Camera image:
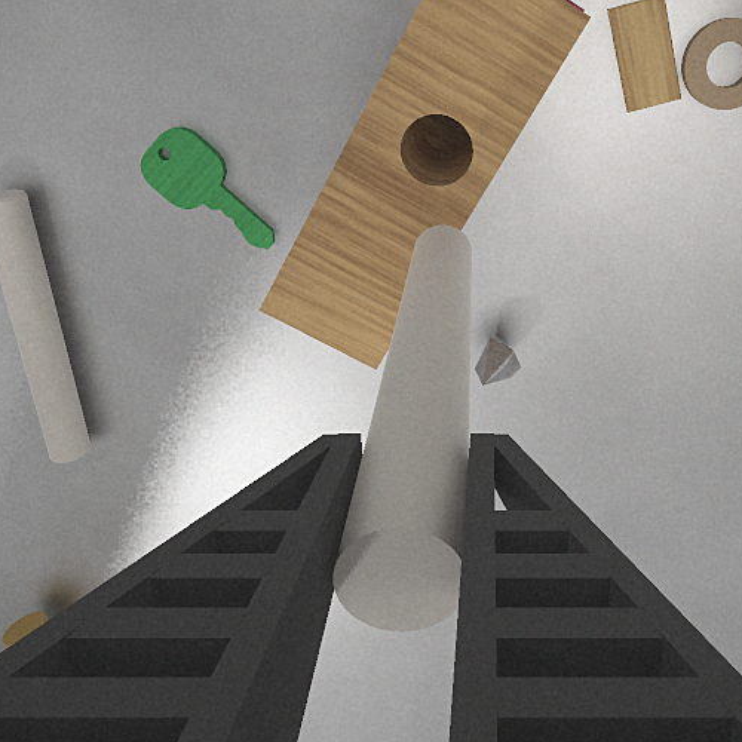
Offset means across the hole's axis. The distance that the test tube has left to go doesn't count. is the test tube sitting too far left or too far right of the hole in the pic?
too far right
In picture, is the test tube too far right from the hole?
Yes
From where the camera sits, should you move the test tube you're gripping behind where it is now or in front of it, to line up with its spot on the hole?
In front
